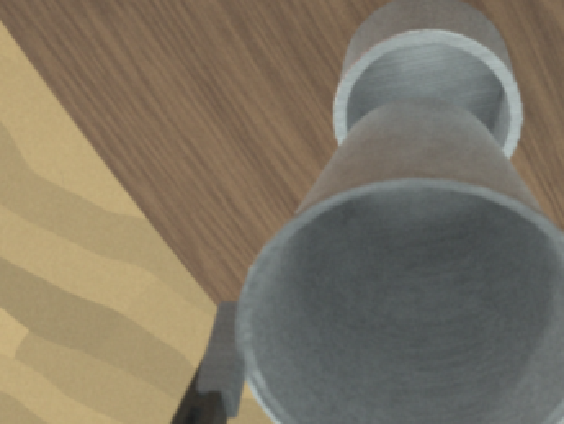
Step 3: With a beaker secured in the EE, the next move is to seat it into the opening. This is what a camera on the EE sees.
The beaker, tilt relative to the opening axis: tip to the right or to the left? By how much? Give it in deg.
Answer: 0 deg
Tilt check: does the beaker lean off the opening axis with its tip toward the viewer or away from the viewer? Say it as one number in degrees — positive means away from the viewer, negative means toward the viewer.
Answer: +5
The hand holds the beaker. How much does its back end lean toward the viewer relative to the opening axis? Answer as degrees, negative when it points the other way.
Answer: +5
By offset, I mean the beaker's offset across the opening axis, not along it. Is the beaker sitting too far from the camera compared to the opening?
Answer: Yes
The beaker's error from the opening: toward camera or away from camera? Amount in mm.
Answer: Away from camera, 7.0 mm.
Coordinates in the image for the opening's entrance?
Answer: (428, 120)
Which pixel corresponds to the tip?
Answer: (419, 177)
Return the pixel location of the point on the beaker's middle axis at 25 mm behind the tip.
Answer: (419, 220)
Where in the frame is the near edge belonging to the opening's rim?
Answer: (427, 42)
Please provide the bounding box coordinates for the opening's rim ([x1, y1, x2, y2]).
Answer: [345, 42, 510, 191]
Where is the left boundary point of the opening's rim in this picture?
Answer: (345, 121)
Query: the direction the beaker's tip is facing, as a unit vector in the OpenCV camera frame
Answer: [0.00, -0.53, 0.85]
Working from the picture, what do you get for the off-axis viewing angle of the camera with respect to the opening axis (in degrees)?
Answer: 25
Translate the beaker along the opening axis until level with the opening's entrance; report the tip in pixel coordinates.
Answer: (419, 142)
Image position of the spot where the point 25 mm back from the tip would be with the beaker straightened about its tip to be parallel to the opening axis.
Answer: (419, 228)
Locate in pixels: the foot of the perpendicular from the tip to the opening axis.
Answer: (428, 154)
